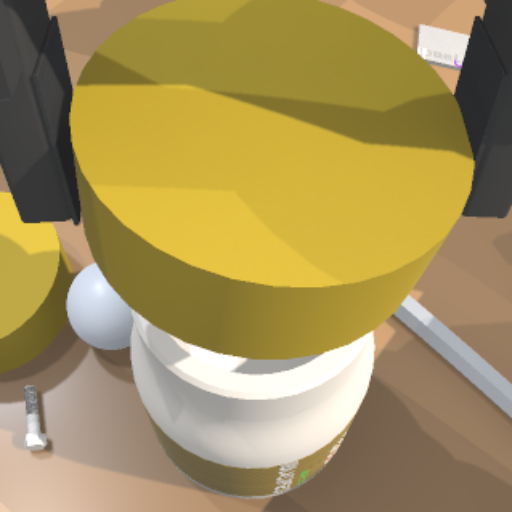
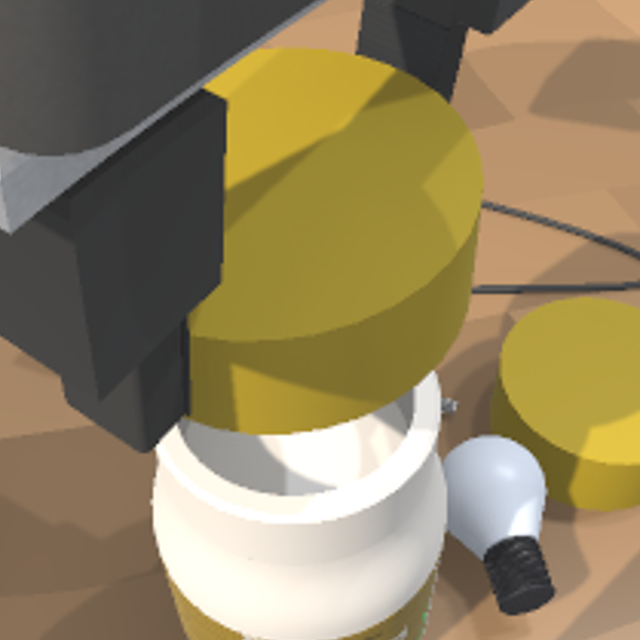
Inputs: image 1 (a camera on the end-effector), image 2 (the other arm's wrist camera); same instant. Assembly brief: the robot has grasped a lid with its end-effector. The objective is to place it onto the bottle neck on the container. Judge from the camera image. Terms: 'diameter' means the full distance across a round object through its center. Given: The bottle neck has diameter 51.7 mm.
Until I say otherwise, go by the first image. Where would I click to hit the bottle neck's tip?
(255, 276)

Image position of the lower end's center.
(258, 200)

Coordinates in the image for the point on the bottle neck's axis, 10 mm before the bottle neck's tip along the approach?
(256, 250)

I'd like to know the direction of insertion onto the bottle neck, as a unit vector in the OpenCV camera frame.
[0.01, 0.37, 0.93]

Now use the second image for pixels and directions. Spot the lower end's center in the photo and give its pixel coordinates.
(282, 273)

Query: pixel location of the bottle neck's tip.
(294, 394)

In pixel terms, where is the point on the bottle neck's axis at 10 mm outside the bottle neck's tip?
(292, 356)

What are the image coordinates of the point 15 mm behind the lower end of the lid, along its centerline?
(273, 203)

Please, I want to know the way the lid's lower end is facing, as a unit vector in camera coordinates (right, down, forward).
[0.02, 0.54, 0.84]

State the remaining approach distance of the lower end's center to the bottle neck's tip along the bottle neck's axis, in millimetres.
28.2 mm

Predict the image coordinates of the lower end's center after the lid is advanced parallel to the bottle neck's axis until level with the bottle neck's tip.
(288, 390)

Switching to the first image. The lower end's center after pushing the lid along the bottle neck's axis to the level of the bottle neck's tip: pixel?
(255, 282)

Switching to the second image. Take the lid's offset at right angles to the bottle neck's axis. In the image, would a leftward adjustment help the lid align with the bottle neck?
No

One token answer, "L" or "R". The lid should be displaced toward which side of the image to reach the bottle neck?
R

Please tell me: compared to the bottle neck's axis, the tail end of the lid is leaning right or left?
left

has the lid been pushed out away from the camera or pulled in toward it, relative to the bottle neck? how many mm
pushed out away from the camera, 0.8 mm

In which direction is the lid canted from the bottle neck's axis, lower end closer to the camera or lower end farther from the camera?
farther

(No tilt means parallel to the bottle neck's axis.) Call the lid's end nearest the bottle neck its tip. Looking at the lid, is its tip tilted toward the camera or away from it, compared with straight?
away

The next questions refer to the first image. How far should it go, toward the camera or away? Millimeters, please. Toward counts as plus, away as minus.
-1.3 mm

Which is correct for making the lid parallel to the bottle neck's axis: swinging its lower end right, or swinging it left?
right

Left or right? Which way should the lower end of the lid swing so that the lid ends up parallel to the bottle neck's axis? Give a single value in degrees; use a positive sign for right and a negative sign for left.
6.3
